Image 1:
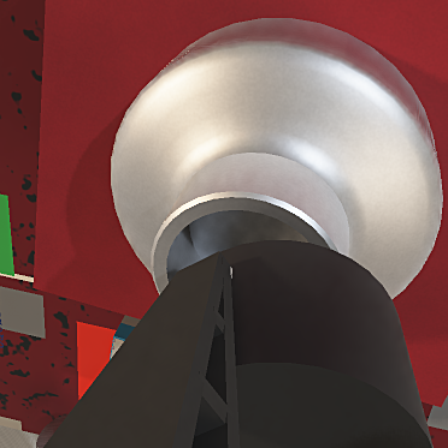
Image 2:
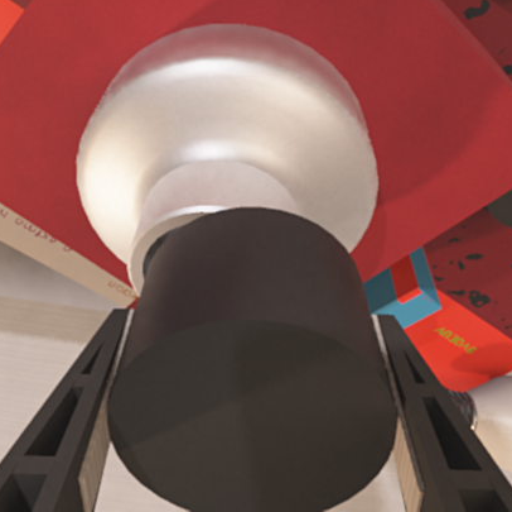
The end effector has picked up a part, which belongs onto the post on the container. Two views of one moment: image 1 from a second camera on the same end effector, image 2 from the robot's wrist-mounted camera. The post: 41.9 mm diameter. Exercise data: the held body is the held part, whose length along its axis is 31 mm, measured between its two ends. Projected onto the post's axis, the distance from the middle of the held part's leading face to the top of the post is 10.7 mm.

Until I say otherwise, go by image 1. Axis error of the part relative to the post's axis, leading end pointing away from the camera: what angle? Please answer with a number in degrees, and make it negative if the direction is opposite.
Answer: 4

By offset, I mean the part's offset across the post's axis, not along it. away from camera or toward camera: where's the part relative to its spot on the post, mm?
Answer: away from camera, 3.7 mm

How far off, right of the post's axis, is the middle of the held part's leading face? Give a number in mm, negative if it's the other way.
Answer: 10.0

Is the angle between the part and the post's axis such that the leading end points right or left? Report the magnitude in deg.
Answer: 7° left

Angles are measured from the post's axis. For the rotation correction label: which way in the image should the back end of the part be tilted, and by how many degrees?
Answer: Left, 7°
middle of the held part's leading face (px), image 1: [280, 341]
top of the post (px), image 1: [245, 280]
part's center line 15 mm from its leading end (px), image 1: [279, 400]
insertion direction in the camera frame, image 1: [0.17, -0.44, 0.88]
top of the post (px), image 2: [214, 277]
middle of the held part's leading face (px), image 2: [252, 300]
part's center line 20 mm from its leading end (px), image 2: [251, 375]
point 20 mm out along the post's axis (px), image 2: [204, 350]
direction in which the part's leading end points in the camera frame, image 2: [0.04, -0.40, 0.91]
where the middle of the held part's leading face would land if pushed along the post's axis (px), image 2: [254, 263]
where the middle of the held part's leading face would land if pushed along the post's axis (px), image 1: [287, 306]

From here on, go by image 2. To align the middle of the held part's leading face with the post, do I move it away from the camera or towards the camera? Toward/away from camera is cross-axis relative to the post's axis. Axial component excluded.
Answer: away

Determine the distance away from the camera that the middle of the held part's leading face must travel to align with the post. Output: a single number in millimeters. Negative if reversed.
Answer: 5.6
